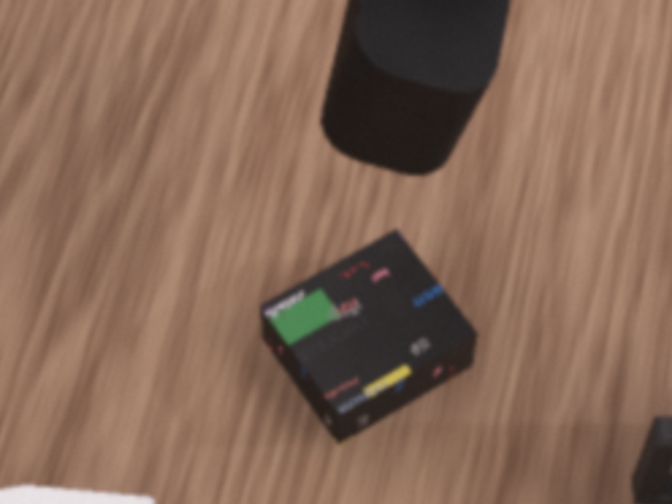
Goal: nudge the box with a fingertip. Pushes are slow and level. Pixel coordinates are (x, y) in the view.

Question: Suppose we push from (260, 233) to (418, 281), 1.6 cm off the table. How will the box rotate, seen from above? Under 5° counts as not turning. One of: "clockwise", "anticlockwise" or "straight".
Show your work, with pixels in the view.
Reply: In the view, it goes mostly right.
The center of mass is at (367, 336).
The push's line passes above the center of mass.
Pushing right, above the center of mass, turns it clockwise.
Answer: clockwise
